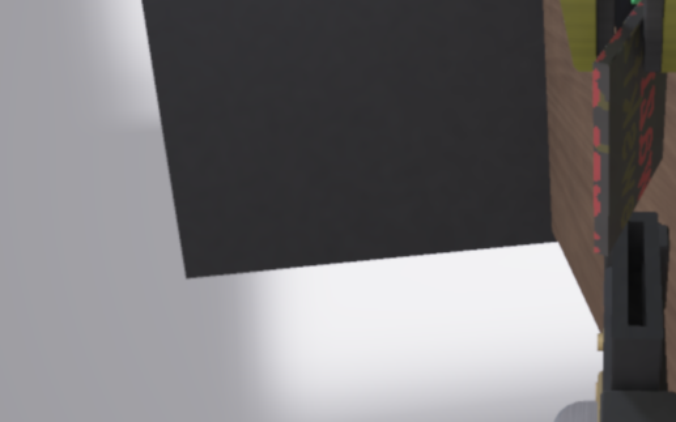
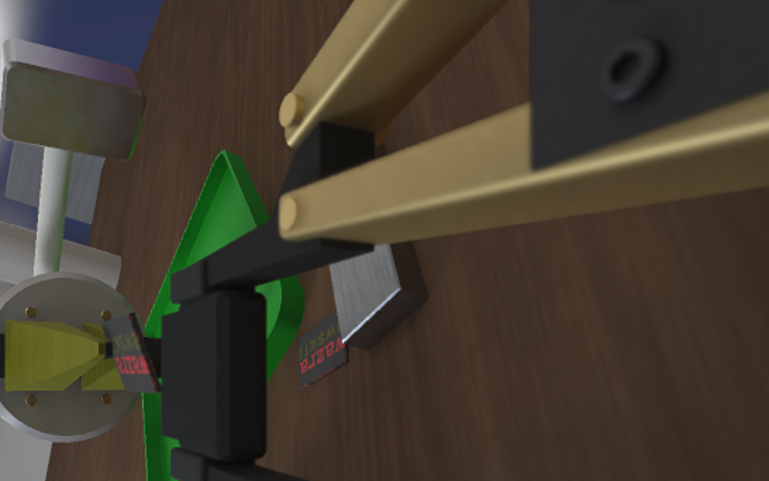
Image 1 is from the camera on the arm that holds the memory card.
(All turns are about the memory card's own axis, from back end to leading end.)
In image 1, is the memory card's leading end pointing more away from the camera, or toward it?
away

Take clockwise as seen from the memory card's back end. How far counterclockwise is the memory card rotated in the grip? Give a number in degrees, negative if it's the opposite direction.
-20.7
